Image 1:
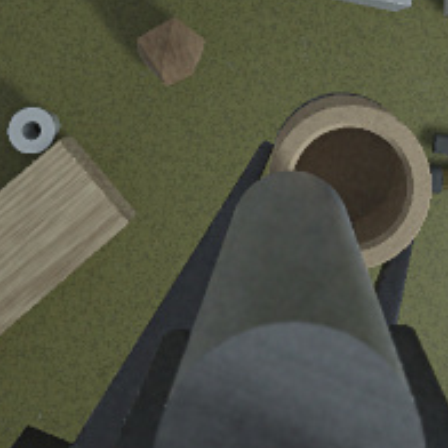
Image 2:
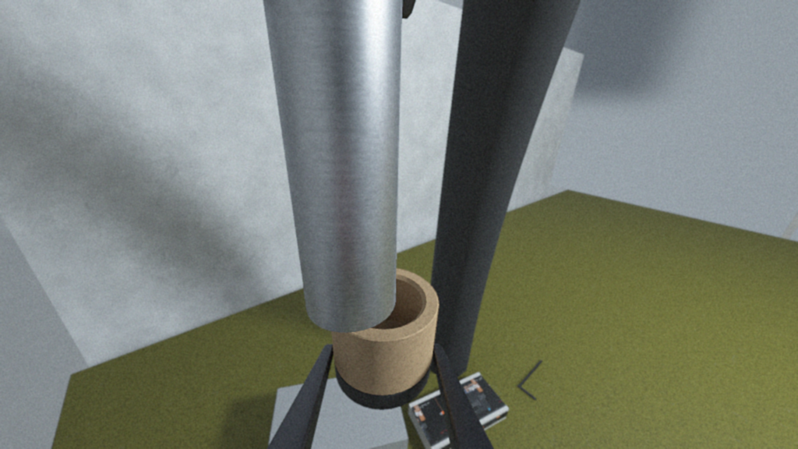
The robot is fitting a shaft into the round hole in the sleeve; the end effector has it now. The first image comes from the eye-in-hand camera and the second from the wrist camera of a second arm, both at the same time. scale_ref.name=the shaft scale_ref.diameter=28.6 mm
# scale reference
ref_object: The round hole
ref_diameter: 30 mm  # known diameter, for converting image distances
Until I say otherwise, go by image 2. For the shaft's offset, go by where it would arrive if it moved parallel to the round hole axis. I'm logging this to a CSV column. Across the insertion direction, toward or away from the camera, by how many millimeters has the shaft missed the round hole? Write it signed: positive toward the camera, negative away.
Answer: 12.8
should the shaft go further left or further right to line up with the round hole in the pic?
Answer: further right
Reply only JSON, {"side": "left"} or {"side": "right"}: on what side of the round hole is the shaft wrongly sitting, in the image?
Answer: {"side": "left"}
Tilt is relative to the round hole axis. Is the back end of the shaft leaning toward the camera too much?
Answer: No
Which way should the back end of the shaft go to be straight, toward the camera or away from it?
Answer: Toward the camera, by 2°.
